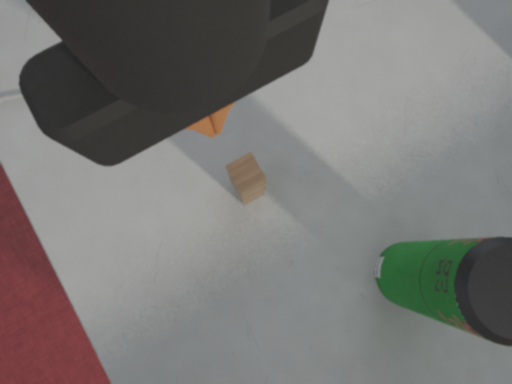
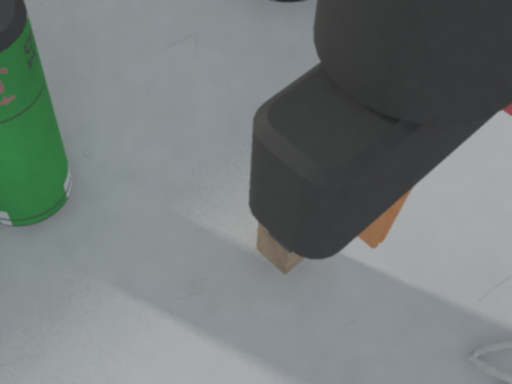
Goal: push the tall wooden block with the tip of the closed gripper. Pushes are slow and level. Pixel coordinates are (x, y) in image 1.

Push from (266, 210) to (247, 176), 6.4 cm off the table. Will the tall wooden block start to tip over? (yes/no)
yes
